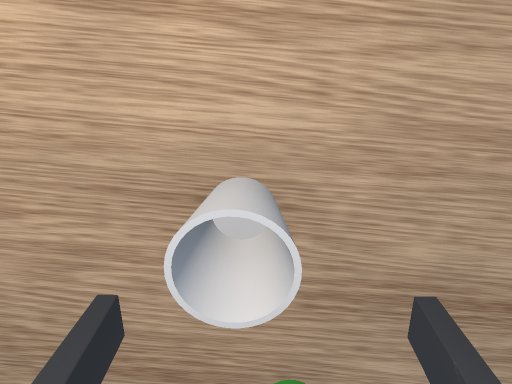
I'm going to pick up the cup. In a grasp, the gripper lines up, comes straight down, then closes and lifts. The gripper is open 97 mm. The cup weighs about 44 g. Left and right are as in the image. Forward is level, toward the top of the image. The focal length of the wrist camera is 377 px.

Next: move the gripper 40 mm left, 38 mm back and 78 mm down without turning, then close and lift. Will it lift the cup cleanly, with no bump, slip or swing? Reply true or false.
false

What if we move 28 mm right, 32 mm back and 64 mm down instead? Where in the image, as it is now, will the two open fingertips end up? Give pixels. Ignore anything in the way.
[225, 285] and [411, 285]

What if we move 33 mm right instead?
[217, 317] and [510, 319]
